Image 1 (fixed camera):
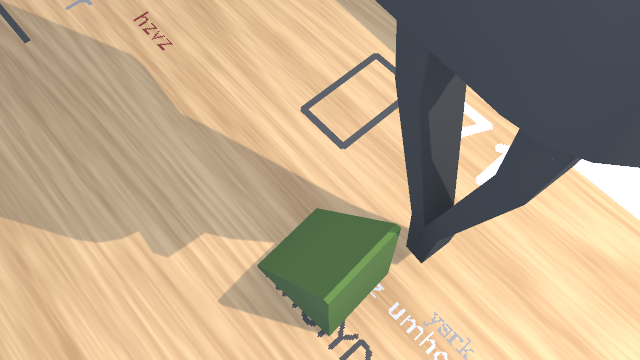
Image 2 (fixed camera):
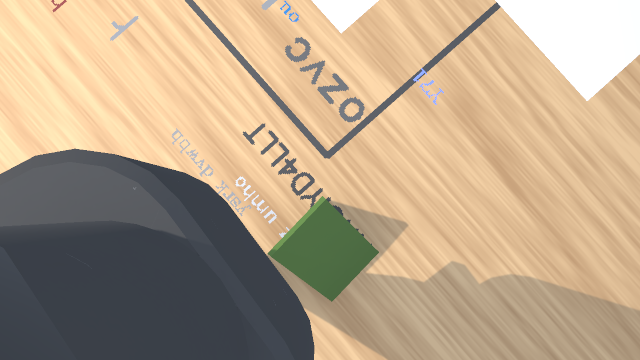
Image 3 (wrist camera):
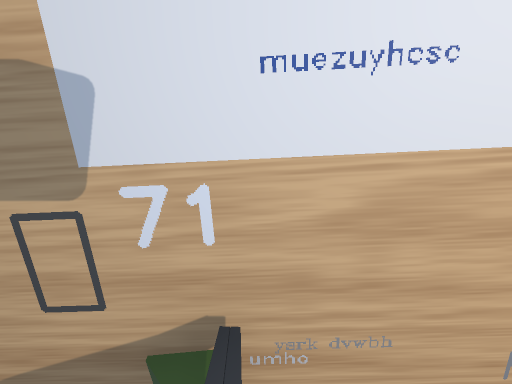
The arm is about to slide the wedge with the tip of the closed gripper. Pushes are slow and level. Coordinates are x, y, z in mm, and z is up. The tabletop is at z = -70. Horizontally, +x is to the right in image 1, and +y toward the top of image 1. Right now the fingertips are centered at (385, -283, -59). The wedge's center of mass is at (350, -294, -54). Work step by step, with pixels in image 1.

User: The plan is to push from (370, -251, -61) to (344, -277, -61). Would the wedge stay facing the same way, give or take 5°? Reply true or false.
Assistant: Center of mass: (333, 266)
Path: (382, 169) to (319, 231)
Looking along the push, its line passes 15 mm right of the center of mass.
Pushing on the right turns it counterclockwise.
Answer: false
